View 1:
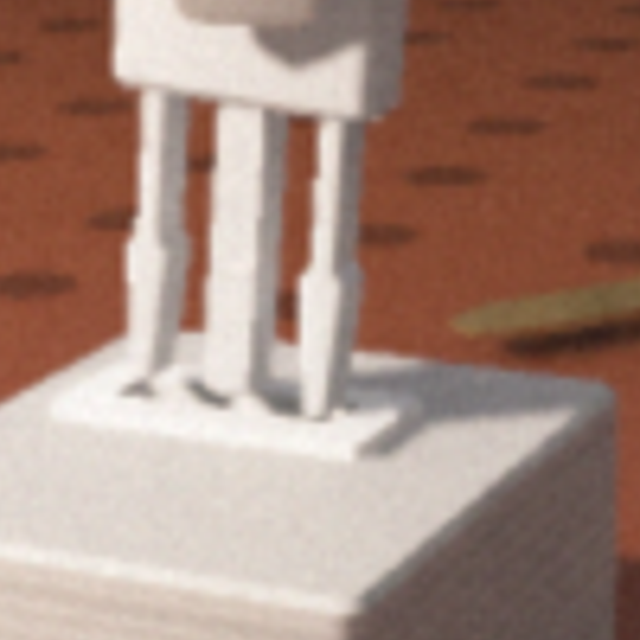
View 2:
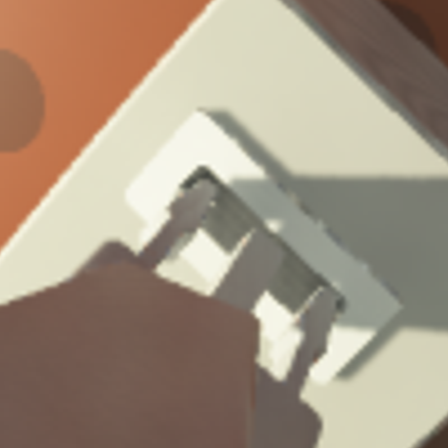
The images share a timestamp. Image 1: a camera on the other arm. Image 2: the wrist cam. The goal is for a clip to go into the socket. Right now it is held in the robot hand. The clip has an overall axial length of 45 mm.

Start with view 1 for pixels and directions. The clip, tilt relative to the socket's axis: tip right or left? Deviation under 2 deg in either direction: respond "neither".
left
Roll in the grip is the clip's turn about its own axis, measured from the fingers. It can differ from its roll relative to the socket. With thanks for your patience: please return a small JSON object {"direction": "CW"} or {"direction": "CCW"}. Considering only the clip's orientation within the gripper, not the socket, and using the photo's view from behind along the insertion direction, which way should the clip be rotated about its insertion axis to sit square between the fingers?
{"direction": "CCW"}
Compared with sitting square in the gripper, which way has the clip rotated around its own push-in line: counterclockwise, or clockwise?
It has rotated clockwise, by 23 degrees.
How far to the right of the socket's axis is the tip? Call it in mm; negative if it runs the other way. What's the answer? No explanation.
0.1
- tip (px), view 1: (237, 388)
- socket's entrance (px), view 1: (236, 399)
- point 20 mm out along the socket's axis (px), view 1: (230, 195)
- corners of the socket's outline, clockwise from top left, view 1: (111, 394), (142, 376), (364, 404), (336, 424)
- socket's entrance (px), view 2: (258, 251)
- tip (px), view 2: (257, 253)
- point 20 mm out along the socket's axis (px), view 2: (203, 308)
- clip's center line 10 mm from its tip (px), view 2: (238, 284)
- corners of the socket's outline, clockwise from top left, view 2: (201, 160), (351, 304), (317, 339), (169, 197)
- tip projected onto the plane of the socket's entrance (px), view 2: (260, 250)
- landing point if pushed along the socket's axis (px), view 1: (237, 399)
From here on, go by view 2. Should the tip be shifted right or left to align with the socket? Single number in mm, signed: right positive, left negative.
-0.2
